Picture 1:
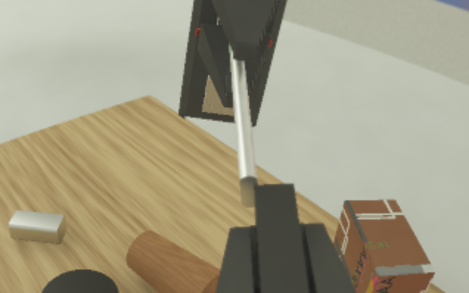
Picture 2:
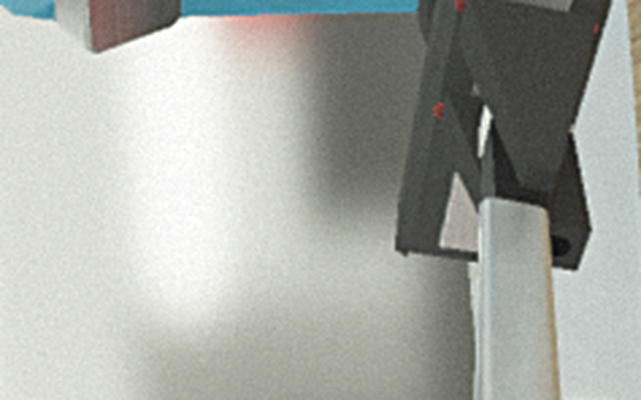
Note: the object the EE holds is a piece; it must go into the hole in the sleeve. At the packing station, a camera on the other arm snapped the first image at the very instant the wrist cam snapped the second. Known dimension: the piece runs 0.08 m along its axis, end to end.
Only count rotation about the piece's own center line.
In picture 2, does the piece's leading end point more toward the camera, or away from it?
Away
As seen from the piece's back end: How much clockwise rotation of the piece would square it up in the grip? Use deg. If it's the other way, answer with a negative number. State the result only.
-13.8
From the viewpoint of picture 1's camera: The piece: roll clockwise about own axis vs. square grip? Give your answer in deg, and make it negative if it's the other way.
-13.8
